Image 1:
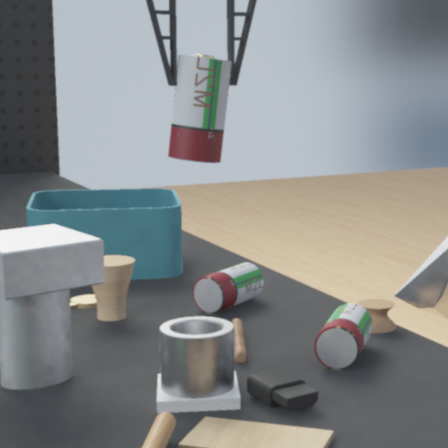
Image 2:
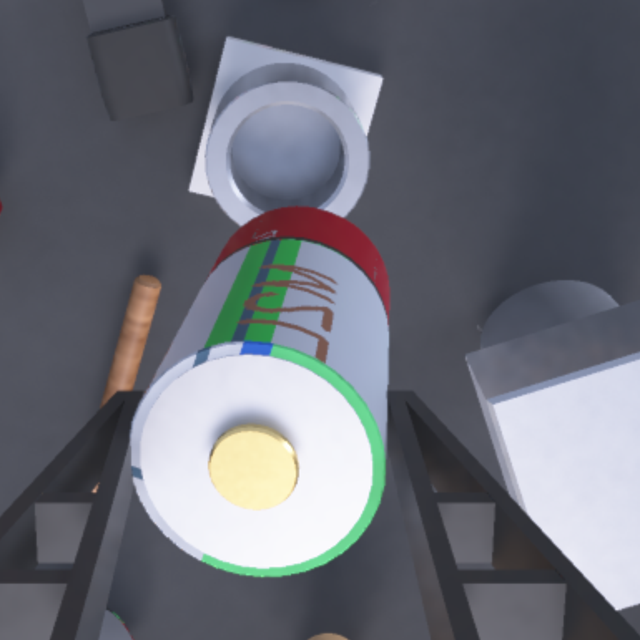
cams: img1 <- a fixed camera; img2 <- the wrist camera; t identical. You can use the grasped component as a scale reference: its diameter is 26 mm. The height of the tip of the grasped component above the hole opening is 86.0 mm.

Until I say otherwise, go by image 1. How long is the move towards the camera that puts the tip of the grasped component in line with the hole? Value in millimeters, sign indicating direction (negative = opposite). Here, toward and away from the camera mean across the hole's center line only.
0.0
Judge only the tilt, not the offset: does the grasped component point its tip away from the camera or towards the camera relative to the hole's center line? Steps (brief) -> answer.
If it were straight, the grasped component would be seen about 83° from end-on
It's seen about 85° from end-on
Its tail end leans 85 - 83 = 2° away from the camera, so its tip points towards the camera
Answer: Towards
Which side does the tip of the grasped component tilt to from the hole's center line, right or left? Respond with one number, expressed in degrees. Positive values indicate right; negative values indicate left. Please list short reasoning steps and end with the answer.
Tip at [194, 159]
50 mm back along its center line: [205, 57]
If it were straight, that would be at [192, 56]
The difference has a component of 12.4 px right
At about 2.08 px/mm, that's 12.4 / 2.08 = 6.0 mm
Its tail end leans asin(6.0 / 50) = 7° that way, so its tip points left
Answer: -7
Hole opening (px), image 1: [197, 326]
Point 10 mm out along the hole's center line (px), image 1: [196, 307]
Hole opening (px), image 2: [287, 161]
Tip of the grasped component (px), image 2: [300, 290]
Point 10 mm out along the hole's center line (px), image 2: [288, 171]
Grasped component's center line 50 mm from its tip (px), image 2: [254, 464]
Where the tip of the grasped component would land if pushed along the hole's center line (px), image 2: [287, 161]
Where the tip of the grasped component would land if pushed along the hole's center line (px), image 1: [196, 326]
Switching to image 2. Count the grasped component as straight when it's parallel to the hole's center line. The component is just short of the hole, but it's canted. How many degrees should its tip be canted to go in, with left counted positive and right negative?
+7°
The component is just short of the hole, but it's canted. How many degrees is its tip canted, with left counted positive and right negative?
-7°
